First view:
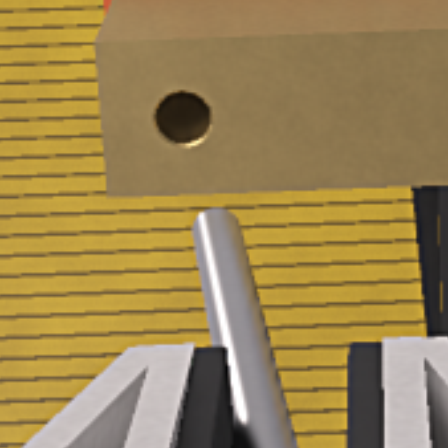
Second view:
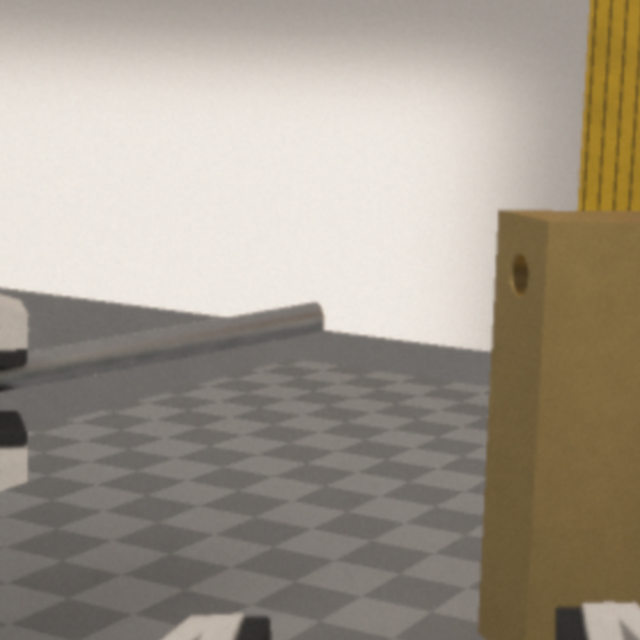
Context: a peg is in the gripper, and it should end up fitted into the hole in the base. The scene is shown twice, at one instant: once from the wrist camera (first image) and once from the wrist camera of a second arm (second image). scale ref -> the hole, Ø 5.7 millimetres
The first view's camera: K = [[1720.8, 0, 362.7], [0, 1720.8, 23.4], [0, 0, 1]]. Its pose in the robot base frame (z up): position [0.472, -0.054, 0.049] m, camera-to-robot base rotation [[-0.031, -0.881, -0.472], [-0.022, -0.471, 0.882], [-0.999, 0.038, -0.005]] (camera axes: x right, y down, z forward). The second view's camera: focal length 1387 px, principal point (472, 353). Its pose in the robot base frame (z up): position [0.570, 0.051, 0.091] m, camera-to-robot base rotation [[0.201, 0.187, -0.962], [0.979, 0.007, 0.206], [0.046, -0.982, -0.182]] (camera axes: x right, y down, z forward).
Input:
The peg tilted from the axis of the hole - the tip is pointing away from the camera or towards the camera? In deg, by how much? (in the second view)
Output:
Away, 3°
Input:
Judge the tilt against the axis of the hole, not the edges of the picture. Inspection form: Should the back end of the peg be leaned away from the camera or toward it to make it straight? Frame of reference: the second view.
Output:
The back end should be leaned 3° away from the camera.
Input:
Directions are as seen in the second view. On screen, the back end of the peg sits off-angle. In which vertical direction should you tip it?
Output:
Up
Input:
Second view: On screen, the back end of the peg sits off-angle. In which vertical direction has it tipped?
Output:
Down
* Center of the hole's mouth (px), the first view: (183, 118)
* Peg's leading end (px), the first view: (216, 230)
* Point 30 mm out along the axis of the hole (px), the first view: (153, 240)
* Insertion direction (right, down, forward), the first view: [-0.02, -0.30, 0.95]
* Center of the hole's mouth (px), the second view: (519, 275)
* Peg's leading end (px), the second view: (319, 316)
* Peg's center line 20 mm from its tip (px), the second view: (173, 343)
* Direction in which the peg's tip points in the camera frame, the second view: [0.89, -0.18, 0.42]
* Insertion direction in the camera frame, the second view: [0.92, -0.03, 0.38]
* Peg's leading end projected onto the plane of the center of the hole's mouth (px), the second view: (518, 313)
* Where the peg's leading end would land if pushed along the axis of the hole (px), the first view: (235, 113)
